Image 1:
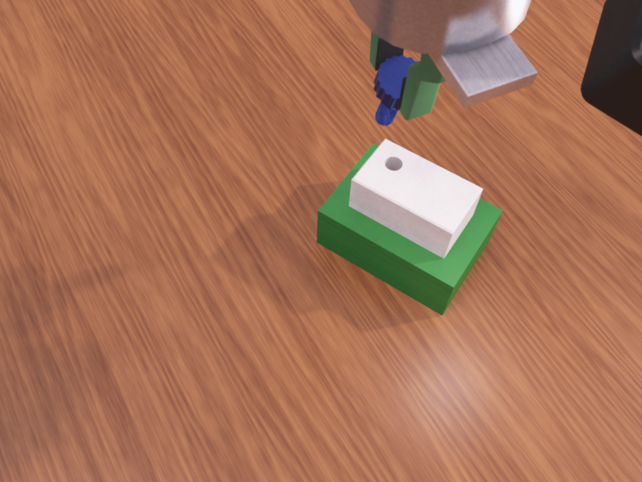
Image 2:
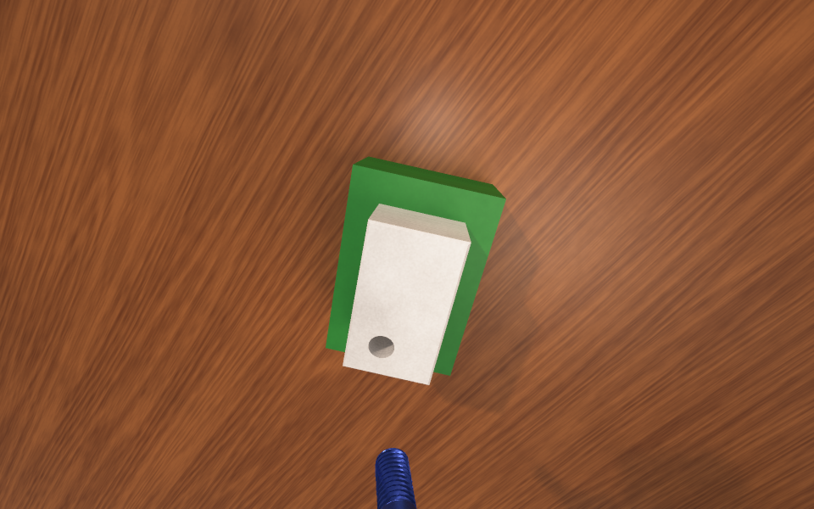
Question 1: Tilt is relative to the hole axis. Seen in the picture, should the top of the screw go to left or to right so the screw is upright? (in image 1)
left
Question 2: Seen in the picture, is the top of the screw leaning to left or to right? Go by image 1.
right
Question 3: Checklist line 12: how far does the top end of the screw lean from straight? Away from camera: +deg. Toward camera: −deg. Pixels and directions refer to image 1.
-14°
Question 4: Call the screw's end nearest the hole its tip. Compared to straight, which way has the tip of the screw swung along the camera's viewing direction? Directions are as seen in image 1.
Away from the camera
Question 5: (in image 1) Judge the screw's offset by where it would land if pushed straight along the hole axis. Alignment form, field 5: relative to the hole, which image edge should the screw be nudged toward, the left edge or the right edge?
Right edge
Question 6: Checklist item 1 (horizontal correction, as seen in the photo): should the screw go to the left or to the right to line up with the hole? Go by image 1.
Right
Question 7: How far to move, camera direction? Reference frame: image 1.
6 mm away from the camera.
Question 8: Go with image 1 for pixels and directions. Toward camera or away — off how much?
6 mm toward the camera.
